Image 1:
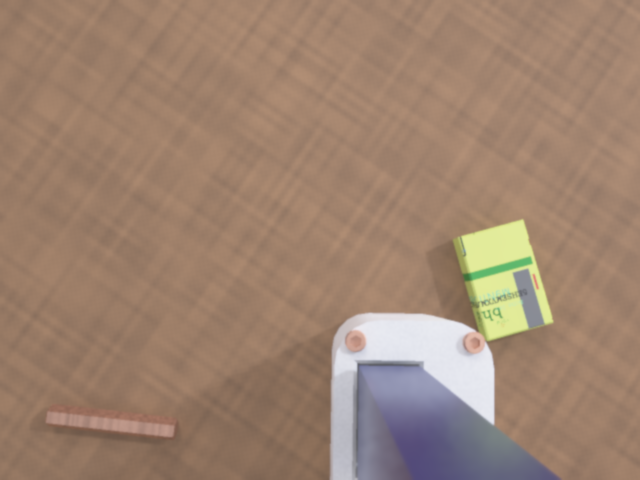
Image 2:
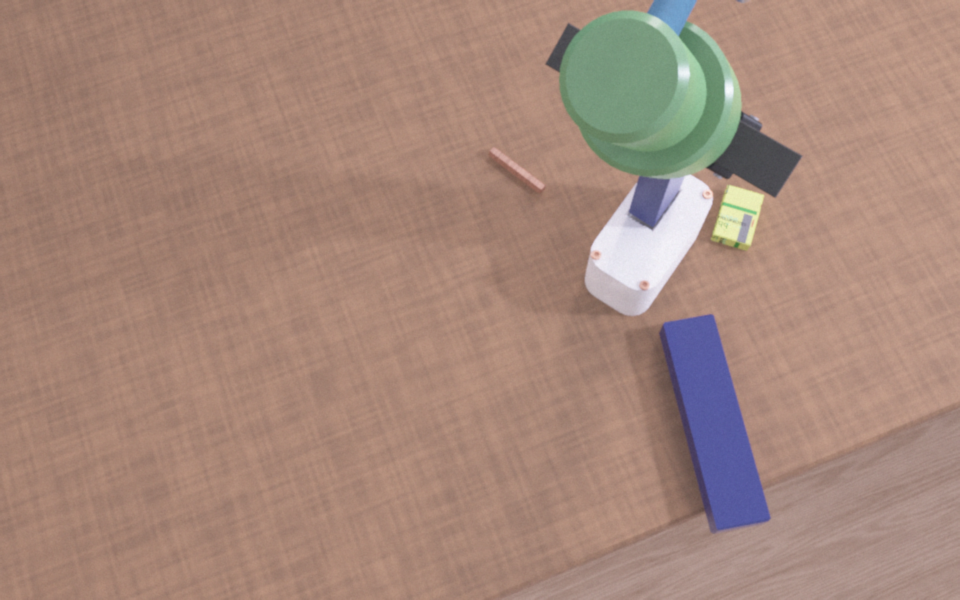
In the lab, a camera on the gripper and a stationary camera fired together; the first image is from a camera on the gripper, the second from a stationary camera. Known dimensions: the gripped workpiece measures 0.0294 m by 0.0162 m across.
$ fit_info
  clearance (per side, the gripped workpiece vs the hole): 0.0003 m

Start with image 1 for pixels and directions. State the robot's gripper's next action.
It's lined up and straight, so guide it straight in.
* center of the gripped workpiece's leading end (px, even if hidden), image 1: (388, 422)
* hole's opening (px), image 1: (388, 421)
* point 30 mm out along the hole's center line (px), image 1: (404, 454)
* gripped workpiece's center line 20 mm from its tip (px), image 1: (398, 443)
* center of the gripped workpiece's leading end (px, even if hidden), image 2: (654, 201)
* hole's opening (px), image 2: (653, 202)
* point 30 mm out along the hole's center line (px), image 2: (661, 177)
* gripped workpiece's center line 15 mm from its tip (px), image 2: (658, 189)
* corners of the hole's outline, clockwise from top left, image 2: (655, 175), (680, 190), (652, 229), (627, 214)
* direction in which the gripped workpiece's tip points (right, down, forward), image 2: [0.01, 0.34, 0.94]
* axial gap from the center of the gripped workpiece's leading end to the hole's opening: 1.2 mm
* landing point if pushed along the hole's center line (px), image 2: (653, 202)
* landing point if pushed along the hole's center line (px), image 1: (388, 421)
